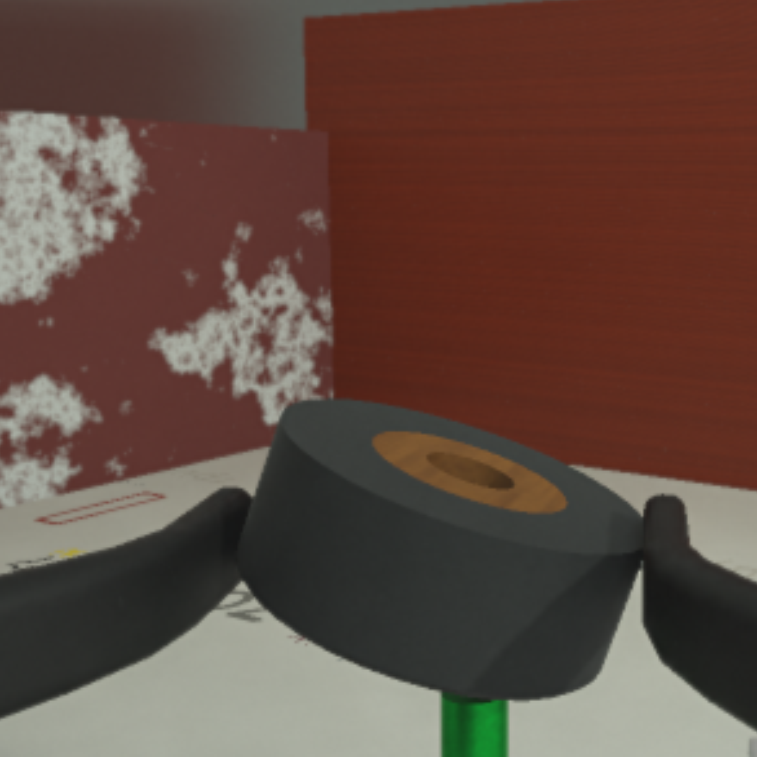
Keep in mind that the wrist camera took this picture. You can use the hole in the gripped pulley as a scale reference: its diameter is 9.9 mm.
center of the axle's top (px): (474, 690)
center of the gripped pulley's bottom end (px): (423, 607)
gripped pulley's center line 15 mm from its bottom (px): (467, 480)
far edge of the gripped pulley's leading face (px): (428, 545)
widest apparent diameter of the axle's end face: 68 px
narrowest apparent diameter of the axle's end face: 27 px
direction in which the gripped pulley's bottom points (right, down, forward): [-0.34, 0.93, 0.14]
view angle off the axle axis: 67°
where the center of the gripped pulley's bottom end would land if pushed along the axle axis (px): (423, 683)
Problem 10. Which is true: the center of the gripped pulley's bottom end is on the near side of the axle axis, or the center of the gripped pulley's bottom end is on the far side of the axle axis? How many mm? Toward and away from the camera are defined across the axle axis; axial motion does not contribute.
far side, 2.5 mm
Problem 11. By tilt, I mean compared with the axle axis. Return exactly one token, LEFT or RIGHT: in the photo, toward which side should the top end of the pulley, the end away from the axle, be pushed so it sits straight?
LEFT
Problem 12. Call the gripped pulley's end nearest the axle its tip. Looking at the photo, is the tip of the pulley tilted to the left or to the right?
To the left.
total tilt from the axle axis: 19°
